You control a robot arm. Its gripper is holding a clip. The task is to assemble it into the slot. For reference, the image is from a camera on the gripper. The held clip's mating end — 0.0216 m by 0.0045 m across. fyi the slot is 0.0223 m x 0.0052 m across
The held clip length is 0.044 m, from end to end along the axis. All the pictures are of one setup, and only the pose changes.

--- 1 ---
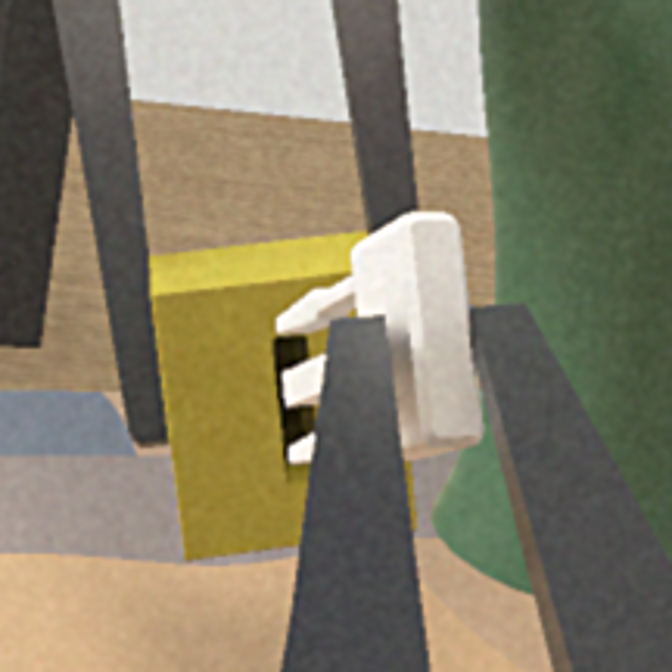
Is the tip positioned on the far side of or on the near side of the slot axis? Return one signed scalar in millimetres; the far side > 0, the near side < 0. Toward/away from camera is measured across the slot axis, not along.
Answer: -7
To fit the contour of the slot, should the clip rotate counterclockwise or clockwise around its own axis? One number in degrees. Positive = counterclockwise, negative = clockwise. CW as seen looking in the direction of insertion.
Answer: +6
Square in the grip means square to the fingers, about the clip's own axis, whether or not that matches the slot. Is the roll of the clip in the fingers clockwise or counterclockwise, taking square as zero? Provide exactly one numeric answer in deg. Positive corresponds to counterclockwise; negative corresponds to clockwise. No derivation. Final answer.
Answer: +1
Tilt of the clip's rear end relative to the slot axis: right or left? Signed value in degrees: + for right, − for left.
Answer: +23
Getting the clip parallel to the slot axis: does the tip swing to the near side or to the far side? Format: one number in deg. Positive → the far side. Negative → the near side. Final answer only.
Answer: -18

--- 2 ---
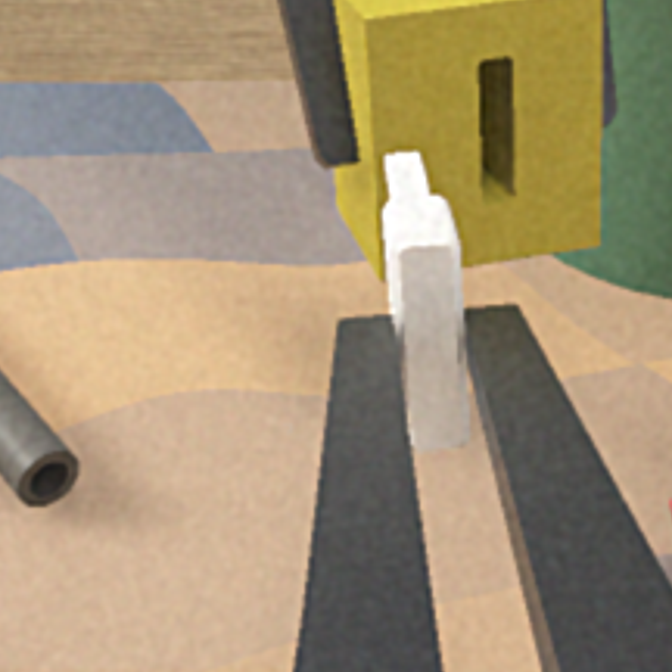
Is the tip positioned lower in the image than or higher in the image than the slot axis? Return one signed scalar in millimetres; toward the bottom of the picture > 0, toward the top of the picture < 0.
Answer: +6
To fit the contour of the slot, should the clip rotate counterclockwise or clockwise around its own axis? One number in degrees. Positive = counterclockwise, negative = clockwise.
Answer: 0
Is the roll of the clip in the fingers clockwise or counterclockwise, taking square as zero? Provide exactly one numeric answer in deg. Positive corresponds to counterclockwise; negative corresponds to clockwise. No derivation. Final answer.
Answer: 0
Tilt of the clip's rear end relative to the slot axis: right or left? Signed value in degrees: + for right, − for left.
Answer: -12
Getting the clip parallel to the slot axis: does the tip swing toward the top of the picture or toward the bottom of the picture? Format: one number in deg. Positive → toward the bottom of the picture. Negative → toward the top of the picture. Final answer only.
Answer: -5

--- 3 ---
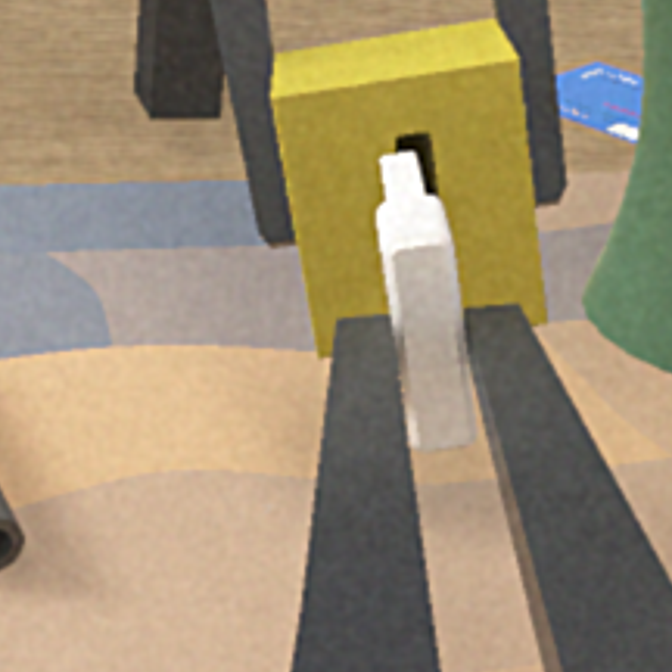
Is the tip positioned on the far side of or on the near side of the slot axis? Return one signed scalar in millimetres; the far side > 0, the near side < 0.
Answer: -3
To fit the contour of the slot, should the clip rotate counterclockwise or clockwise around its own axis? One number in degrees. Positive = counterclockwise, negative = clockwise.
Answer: 0
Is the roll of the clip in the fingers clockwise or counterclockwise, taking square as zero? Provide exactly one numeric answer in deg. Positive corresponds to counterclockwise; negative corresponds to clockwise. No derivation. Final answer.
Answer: +4
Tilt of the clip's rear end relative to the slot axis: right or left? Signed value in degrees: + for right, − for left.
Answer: 0
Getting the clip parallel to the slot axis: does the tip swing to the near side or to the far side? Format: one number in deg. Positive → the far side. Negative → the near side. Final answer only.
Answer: 0

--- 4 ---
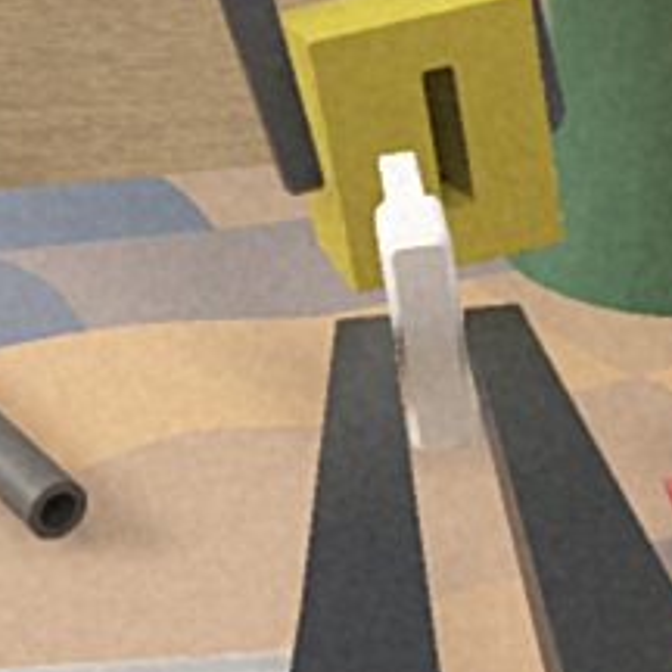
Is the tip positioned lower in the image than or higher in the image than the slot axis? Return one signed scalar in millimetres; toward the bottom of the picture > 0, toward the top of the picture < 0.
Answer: +5
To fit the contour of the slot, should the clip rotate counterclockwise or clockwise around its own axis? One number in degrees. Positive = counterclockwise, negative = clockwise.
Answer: +1
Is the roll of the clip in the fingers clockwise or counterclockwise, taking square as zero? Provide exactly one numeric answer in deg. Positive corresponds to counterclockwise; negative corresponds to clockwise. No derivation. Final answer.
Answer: +5
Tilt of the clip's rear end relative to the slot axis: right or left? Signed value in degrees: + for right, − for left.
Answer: -11
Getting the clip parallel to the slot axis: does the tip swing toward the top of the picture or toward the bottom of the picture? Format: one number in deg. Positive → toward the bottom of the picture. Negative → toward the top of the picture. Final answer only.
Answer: +2

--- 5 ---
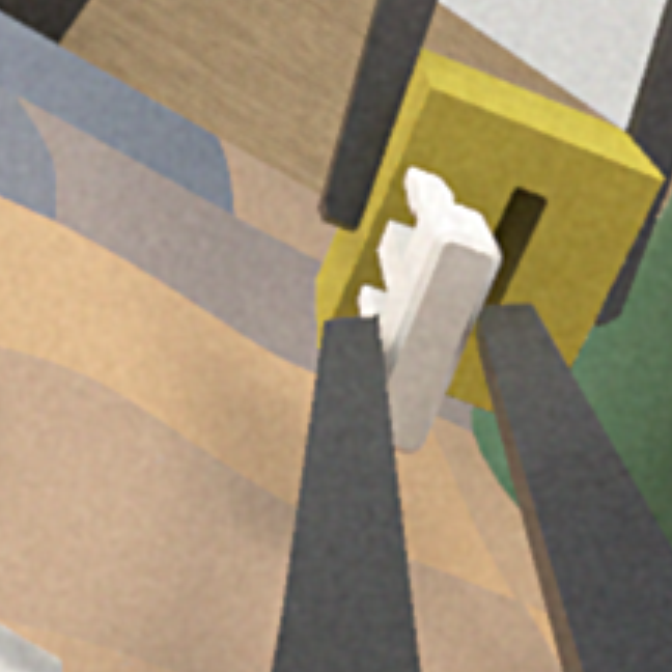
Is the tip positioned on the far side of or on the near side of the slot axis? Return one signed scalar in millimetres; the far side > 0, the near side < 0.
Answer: -9
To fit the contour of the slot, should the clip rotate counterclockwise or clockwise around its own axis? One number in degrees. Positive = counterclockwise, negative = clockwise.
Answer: -2
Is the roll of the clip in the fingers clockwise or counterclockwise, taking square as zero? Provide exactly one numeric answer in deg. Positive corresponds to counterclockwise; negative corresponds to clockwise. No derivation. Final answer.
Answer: -25
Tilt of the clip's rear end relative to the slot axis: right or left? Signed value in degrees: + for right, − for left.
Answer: +1
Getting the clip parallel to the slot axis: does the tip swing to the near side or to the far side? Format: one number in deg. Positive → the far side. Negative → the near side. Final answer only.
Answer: -2
